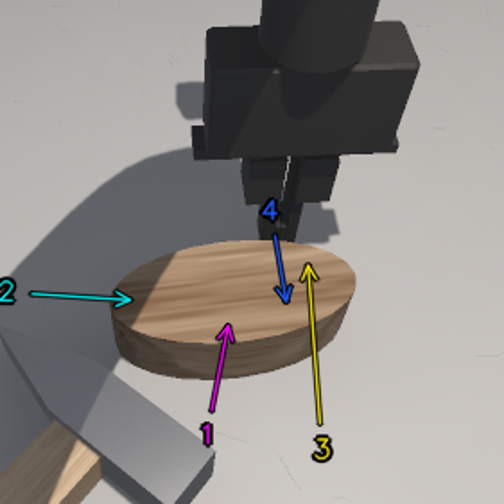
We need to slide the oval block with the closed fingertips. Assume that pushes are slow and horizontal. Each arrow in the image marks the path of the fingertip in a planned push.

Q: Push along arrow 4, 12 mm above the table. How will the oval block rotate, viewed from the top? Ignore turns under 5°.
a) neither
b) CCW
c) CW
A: c
